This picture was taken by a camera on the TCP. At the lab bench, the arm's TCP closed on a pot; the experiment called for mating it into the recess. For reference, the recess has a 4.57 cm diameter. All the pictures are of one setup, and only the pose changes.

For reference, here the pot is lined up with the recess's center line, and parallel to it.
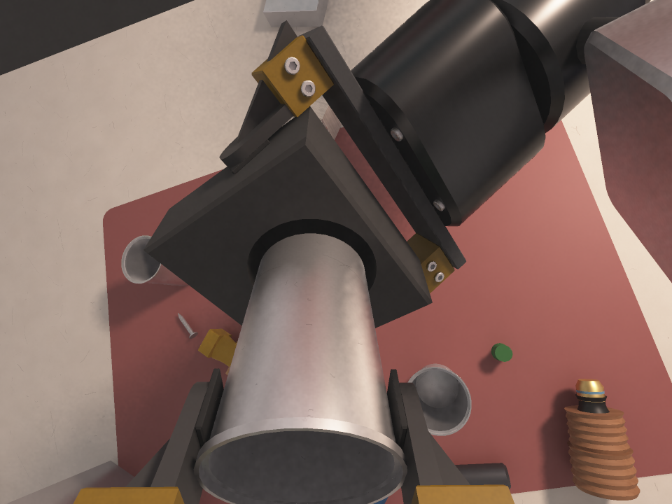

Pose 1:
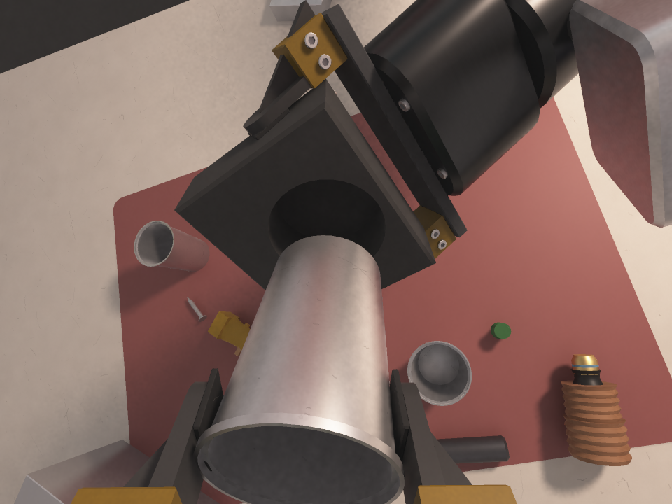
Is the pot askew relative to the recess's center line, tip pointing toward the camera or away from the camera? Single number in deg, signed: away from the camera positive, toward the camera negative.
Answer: 1

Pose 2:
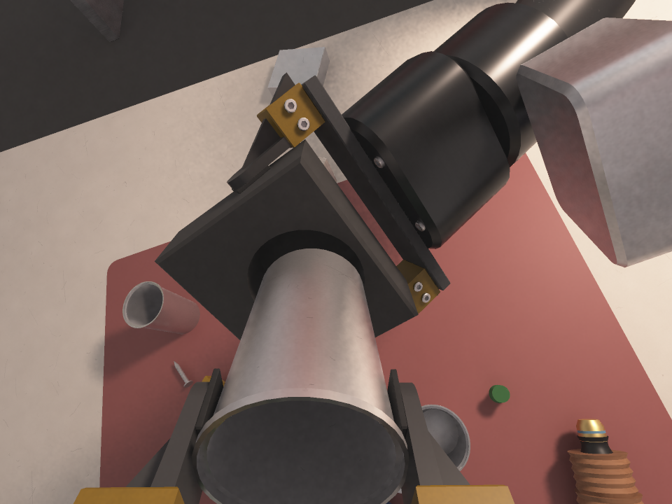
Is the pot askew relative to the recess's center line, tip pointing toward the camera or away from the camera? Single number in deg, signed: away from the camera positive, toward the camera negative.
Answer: 0

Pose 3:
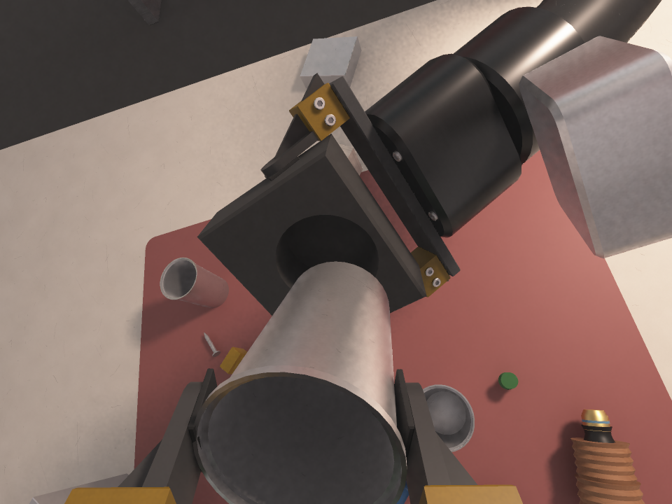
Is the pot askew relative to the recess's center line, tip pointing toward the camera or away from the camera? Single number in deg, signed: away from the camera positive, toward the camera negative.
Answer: 9

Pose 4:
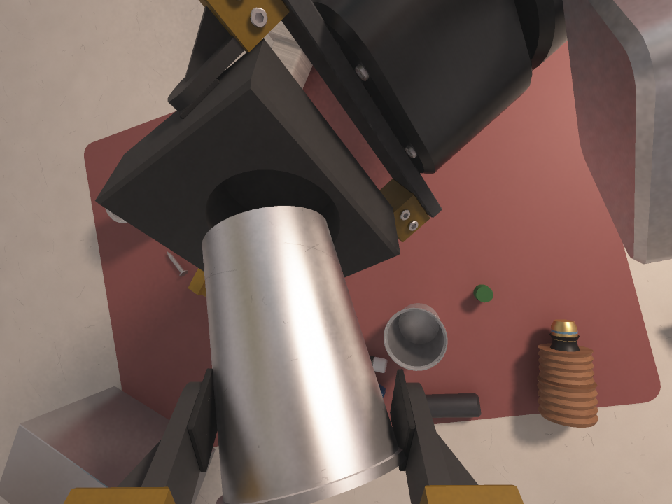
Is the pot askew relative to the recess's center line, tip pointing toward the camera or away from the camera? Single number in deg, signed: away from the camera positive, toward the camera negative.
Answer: -16

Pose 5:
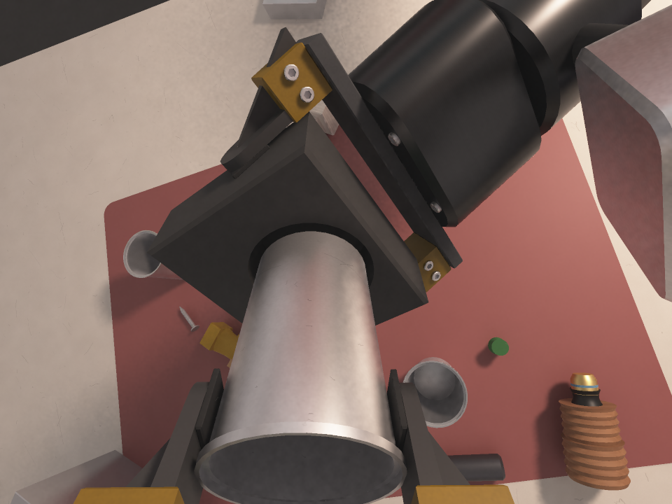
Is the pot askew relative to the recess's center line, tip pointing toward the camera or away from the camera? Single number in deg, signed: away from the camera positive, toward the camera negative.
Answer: 0

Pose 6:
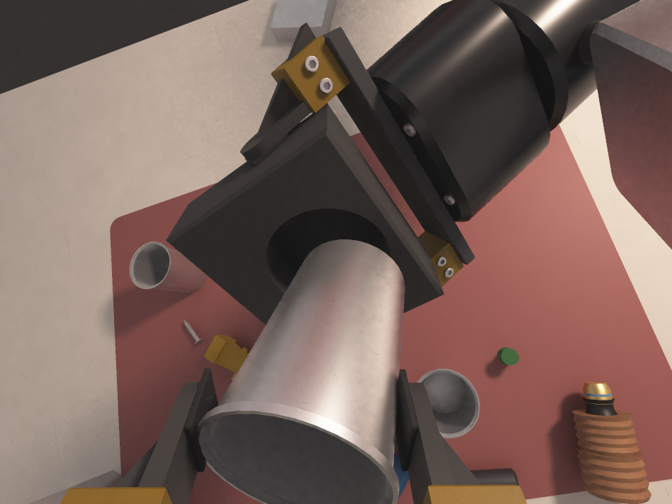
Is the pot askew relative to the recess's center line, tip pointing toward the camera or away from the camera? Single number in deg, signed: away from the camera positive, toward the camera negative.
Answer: 1
